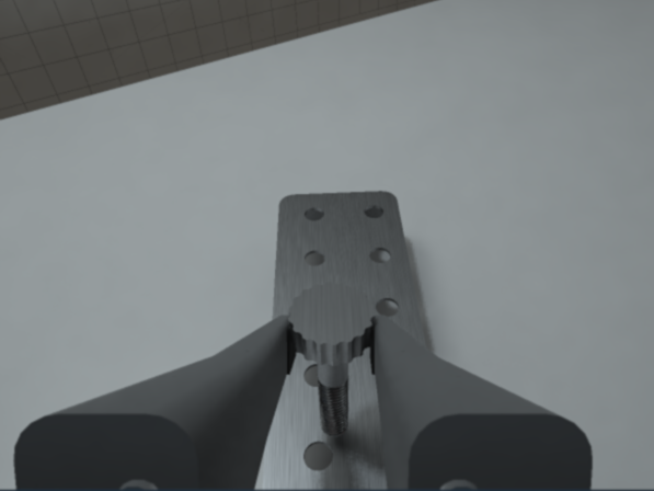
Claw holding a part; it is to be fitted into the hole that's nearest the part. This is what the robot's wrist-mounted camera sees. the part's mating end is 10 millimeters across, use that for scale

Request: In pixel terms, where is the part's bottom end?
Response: (334, 424)

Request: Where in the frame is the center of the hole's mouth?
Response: (318, 455)

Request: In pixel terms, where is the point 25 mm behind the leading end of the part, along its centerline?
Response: (333, 381)

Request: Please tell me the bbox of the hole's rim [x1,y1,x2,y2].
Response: [303, 441, 332, 470]

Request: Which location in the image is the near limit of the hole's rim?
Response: (319, 470)

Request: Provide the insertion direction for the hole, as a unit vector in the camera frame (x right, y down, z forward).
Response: [0.00, 0.69, 0.72]

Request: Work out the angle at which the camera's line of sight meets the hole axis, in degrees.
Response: 22

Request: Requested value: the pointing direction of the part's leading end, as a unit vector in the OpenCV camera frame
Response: [0.00, 0.78, 0.63]

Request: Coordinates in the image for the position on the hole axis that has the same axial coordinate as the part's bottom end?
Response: (317, 447)

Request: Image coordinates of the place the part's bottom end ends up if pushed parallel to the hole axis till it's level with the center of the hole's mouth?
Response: (334, 433)

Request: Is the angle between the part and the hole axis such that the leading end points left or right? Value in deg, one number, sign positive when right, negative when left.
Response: -1

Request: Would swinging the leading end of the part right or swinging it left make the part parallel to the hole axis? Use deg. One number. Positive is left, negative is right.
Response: -1

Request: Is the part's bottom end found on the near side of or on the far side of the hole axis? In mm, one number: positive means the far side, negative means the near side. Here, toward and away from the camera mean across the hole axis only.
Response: 7.3

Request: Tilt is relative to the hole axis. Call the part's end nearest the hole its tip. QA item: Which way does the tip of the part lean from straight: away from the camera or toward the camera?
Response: The tip leans 7° toward the camera.

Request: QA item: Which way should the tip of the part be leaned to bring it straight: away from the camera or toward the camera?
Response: The tip should be leaned 7° away from the camera.
